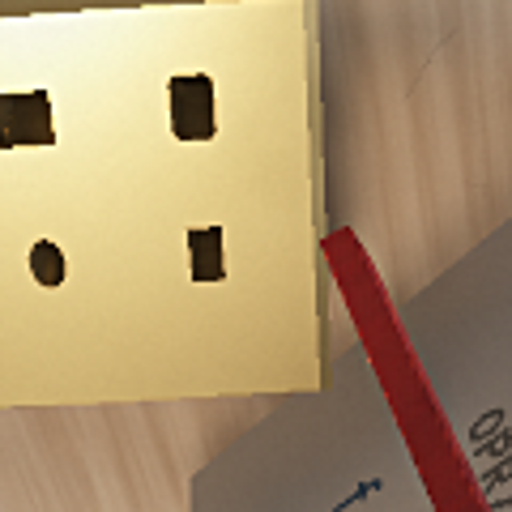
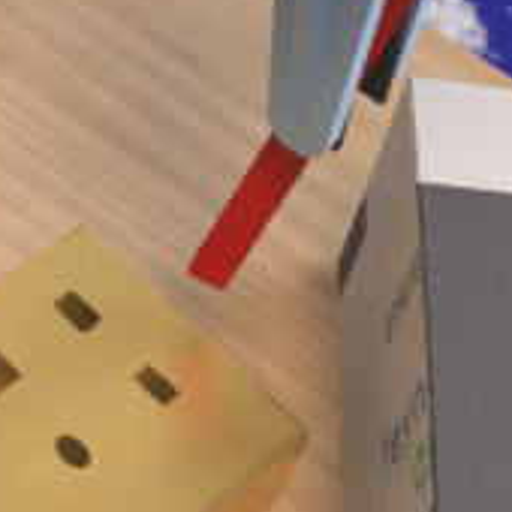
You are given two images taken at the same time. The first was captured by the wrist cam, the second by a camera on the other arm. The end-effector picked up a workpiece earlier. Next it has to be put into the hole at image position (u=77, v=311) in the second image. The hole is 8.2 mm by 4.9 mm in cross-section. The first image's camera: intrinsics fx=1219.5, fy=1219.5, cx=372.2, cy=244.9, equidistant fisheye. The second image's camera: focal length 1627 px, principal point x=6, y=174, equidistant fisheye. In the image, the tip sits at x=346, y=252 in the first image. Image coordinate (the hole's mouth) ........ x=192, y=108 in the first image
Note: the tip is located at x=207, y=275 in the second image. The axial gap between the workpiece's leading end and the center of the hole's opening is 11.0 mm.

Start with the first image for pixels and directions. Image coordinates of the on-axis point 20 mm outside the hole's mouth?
x=184, y=193
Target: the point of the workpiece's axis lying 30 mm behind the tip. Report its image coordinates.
x=433, y=444
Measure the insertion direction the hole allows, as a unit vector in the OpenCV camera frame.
[-0.09, -0.53, 0.85]
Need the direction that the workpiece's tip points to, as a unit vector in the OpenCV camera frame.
[-0.29, -0.60, 0.75]
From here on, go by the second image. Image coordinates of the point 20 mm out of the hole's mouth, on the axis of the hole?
x=89, y=245
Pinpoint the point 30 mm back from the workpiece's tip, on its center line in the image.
x=277, y=166
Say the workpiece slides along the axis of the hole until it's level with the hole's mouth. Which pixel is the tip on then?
x=197, y=310
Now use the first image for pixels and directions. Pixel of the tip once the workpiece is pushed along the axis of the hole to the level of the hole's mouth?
x=339, y=203
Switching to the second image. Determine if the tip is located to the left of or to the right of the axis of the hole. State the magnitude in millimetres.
Right, 20.6 mm
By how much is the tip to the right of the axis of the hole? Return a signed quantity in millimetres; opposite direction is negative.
20.6
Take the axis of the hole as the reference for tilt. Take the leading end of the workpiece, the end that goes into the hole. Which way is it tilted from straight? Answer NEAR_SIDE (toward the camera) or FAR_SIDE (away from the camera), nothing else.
NEAR_SIDE
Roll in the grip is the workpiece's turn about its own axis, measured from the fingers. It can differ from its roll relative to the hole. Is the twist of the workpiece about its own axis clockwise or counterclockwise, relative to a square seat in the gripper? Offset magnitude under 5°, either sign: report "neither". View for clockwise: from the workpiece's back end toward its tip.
Counterclockwise
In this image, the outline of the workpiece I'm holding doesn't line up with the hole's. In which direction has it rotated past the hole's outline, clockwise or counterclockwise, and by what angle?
Counterclockwise, 25.7°.
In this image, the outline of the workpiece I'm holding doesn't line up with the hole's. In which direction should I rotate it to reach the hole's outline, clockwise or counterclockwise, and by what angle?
Clockwise, 25.7°.
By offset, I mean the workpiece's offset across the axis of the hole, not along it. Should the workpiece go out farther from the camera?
No
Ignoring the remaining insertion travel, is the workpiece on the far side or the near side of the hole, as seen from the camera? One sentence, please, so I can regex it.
It is on the far side.
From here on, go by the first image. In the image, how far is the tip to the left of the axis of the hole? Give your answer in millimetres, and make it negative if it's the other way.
-16.8
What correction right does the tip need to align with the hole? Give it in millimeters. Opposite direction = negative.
-16.8
